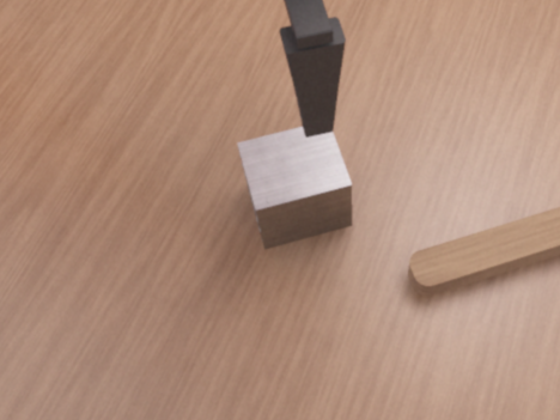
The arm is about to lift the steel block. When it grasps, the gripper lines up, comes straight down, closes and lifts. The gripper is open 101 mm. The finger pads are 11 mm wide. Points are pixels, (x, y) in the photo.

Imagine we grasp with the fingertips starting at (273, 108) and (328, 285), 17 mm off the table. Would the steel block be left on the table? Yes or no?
No
